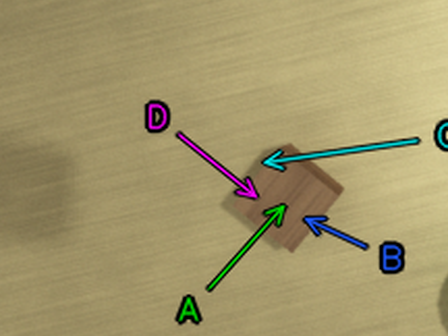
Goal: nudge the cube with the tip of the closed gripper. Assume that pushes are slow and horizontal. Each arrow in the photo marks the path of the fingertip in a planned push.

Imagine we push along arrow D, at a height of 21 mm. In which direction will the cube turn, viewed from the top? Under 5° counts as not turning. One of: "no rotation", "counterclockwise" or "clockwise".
counterclockwise
